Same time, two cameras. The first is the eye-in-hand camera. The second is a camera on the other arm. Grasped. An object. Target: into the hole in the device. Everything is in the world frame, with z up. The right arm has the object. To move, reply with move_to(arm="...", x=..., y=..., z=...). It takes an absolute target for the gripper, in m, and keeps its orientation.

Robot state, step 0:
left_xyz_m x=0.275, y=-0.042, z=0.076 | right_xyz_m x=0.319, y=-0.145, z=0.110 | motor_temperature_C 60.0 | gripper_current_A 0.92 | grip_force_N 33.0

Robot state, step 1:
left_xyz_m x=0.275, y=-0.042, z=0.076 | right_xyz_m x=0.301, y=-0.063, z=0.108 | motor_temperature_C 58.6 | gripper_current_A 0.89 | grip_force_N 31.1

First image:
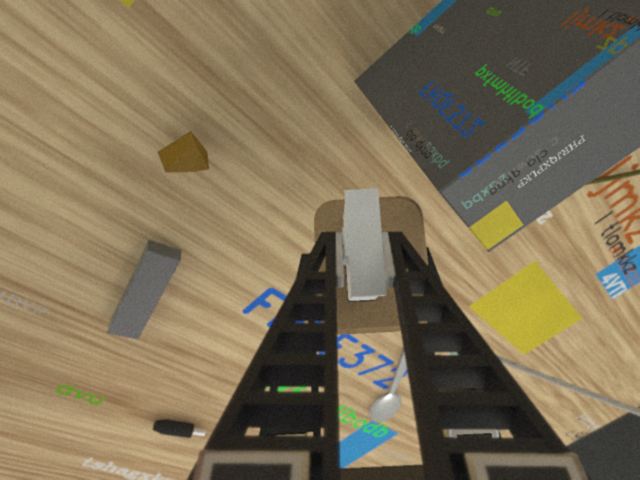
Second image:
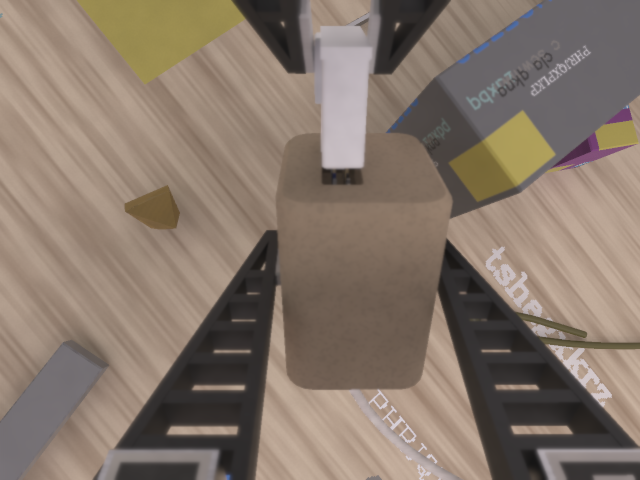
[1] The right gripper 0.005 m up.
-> move_to(arm="right", x=0.301, y=-0.063, z=0.113)
